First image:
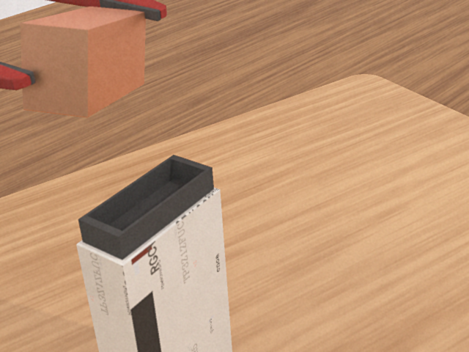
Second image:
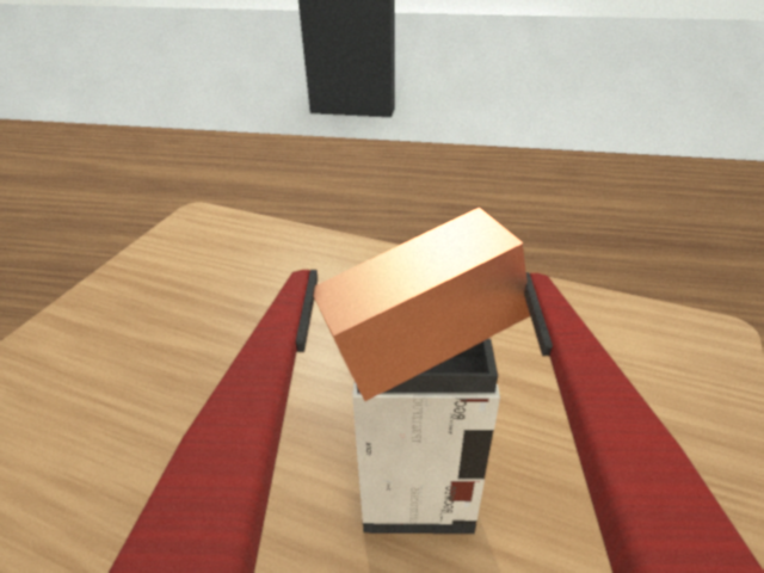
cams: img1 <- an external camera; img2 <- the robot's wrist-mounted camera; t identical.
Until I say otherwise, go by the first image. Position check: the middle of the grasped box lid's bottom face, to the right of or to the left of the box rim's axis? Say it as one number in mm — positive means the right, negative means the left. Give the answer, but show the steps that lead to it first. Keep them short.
Leading end at [89, 96], box rim at [148, 192]
Gap along the axis ≈ 33.3 mm
Pushed straight on, it lands at [103, 175]
Its miss has a component of 42.1 px to the left
Scale that way ≈ 2.71 px/mm
Offset = 42.1 / 2.71 = 15.5 mm
Answer: -15.5
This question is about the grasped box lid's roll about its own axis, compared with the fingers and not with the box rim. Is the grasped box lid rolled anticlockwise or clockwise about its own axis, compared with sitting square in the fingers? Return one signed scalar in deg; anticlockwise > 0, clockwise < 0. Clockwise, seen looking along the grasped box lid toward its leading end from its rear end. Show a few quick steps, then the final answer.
Across its leading end, its midline runs from [59, 92] to [118, 99]
Square in the fingers, that would run from [67, 90] to [111, 102]
So it's rolled about 24° anticlockwise
Answer: +24
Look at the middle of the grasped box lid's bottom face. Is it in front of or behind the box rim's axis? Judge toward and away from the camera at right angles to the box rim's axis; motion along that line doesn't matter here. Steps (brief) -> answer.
The first image: leading end at [89, 96], box rim at [148, 192]
The second image: leading end at [433, 335], box rim at [425, 356]
Let g be the gap along the axis, d the offset away from the first image's camera, and s the offset to the right in the first image
s ≈ -15.6 mm
In the first image it looks 36.9 mm out along the axis: 0.85 g + 0.53 d + 0.02 s = 36.9
In the second image it looks 6.3 mm out along the axis: 0.69 g - 0.57 d + 0.44 s = 6.3
Solving: g = 33.2 mm, d = 17.0 mm
Answer: Behind
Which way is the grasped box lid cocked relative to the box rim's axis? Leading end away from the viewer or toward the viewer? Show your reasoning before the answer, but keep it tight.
If it were straight, the grasped box lid would be seen about 66° from end-on
It's seen about 76° from end-on
Its rear end leans 76 - 66 = 10° away from the viewer, so its leading end points toward the viewer
Answer: Toward
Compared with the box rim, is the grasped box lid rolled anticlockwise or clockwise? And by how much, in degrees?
Anticlockwise, 24°
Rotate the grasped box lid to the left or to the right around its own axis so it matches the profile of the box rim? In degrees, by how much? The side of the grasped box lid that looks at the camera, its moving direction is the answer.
Left, 24°
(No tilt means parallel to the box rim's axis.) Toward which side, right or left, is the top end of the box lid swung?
right
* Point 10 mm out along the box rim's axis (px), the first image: [145, 168]
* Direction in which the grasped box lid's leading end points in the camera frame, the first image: [-0.07, 0.94, 0.33]
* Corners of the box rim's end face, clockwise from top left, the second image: [358, 338], [491, 338], [498, 375], [355, 375]
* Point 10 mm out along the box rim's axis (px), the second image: [426, 337]
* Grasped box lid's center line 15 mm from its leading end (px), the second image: [422, 300]
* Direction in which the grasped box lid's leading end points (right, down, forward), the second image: [0.26, 0.73, 0.63]
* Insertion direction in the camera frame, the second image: [0.02, 0.77, 0.63]
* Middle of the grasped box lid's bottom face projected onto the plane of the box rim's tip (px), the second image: [428, 404]
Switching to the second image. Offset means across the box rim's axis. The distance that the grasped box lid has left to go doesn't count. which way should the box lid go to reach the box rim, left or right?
left
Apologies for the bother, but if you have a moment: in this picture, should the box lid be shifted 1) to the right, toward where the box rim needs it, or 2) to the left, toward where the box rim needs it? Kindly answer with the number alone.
2
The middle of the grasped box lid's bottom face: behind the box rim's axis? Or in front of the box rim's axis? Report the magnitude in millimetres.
In front, 22.9 mm
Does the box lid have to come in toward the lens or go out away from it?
out
